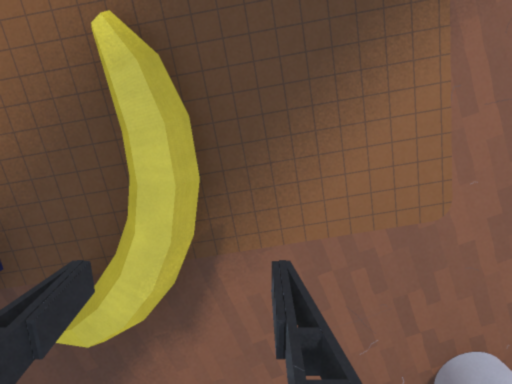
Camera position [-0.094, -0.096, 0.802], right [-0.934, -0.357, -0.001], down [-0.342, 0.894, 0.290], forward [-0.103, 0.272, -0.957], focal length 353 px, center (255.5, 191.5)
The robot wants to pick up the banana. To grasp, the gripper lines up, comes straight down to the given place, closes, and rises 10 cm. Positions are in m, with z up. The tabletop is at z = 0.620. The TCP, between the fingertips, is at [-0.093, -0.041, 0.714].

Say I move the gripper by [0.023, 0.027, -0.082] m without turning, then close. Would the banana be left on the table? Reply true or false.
false
